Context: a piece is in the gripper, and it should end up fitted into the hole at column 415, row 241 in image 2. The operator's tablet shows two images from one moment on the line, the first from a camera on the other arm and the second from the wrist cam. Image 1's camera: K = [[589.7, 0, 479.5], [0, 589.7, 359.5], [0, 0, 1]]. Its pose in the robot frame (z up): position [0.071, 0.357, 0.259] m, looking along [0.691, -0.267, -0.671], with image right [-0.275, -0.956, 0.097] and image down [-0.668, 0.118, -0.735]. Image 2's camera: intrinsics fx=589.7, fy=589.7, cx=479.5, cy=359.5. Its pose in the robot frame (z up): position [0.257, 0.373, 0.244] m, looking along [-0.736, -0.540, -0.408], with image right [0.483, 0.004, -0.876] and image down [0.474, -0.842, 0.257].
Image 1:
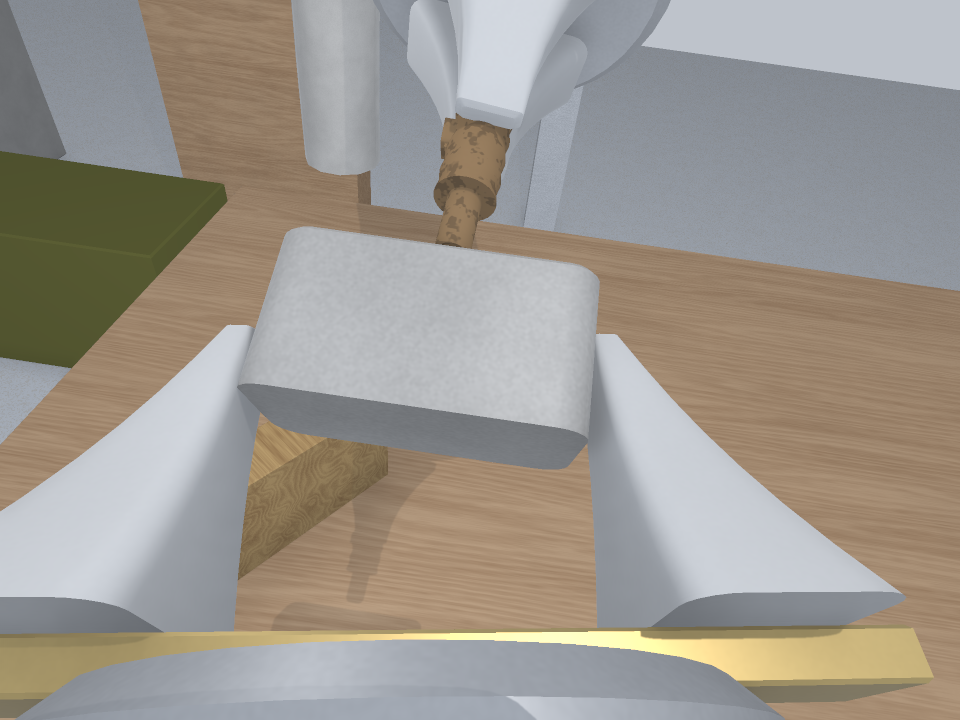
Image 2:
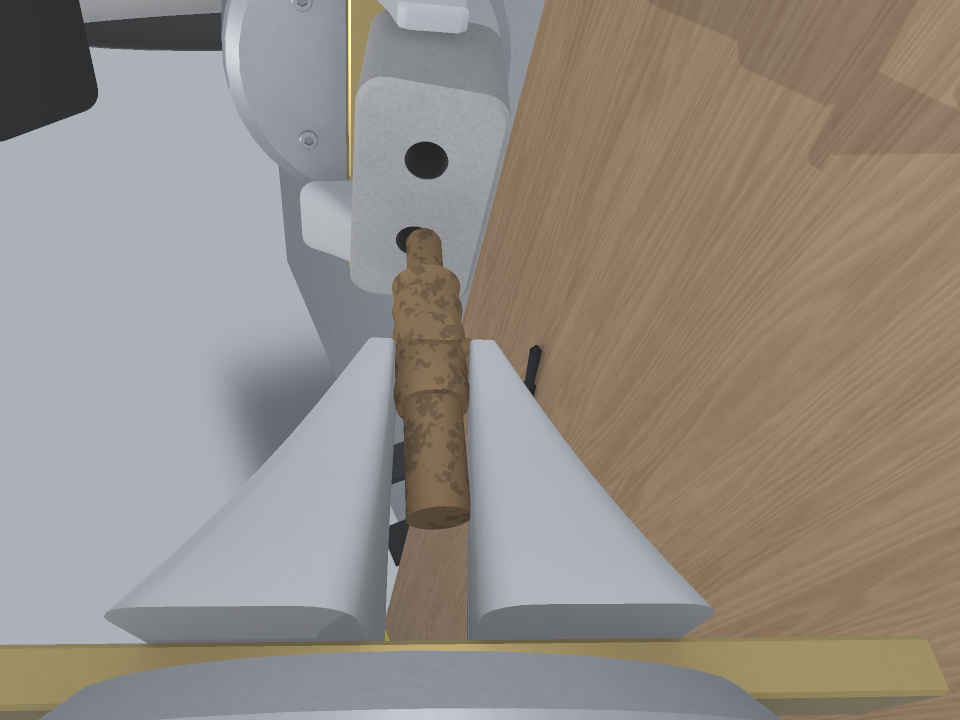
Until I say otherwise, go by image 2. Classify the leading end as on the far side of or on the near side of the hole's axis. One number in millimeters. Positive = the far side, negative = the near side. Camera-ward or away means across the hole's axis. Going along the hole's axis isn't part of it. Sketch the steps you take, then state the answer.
Image 2: leading end at (423, 238), hole at (415, 241)
Image 1: leading end at (451, 252), hole at (487, 289)
Let g be the gap along the axis, d the offset away from image 2's camera, and s the offset to the right in image 2
s ≈ 1.6 mm
In image 2 it looks -0.6 mm out along the axis: 0.66 g + 0.75 d - 0.01 s = -0.6
In image 1 it looks 5.7 mm out along the axis: 0.88 g - 0.02 d - 0.48 s = 5.7
Solving: g = 7.2 mm, d = -7.1 mm
Final answer: -7.1
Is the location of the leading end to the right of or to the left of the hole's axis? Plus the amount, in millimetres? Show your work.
Leading end at (423, 238), hole at (415, 241)
Gap along the axis ≈ 7.2 mm
Pushed straight in, it lands at (424, 214)
Its miss has a component of 8.1 px right
Scale that way ≈ 4.98 px/mm
Offset = 8.1 / 4.98 = 1.6 mm
Final answer: 1.6 mm right
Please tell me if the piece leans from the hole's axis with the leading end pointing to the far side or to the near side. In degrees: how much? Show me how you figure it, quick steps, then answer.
If it were straight, the piece would be seen about 41° from end-on
It's seen about 44° from end-on
Its rear end leans 44 - 41 = 3° to the far side, so its leading end points to the near side
Final answer: 3° to the near side
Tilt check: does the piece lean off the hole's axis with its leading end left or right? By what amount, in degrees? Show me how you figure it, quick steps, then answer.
Leading end at (423, 238)
50 mm back along its center line: (437, 487)
If it were straight, that would be at (410, 480)
The difference has a component of 27.8 px right
At about 7.14 px/mm, that's 27.8 / 7.14 = 3.9 mm
Its rear end leans asin(3.9 / 50) = 4° that way, so its leading end points left
Final answer: 4° left
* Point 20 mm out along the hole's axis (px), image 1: (501, 196)
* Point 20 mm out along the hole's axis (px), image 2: (410, 313)
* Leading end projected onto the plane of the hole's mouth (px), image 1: (445, 287)
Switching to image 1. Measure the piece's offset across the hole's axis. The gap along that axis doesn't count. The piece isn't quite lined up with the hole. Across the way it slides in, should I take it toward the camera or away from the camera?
toward
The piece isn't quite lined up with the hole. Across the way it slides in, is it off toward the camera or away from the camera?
away
